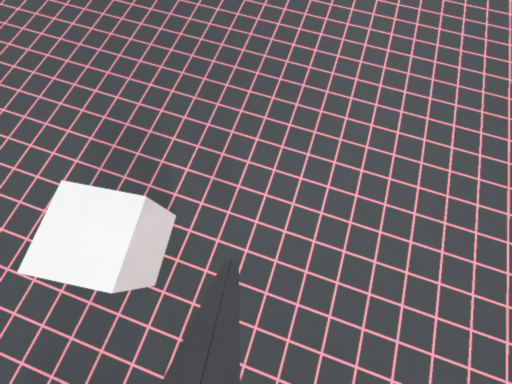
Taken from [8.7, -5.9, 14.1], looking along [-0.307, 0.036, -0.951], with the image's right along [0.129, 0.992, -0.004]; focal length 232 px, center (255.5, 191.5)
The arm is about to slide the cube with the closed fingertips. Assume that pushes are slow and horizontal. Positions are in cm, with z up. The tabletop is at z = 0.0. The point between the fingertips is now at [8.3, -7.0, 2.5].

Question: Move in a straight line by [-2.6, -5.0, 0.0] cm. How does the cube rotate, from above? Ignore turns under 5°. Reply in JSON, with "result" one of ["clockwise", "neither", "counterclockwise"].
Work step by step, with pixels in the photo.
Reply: The push goes from [232, 262] to [128, 222].
In the photo, it goes mostly left.
The center of mass is at [112, 238]. Projected to the push's height, it's at [107, 237].
The push's line passes above the center of mass.
Pushing left, above the center of mass, turns it counterclockwise.
Answer: {"result": "counterclockwise"}

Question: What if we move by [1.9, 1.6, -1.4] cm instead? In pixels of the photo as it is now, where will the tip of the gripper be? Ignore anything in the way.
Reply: [269, 297]

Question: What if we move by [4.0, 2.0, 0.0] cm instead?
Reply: [288, 352]
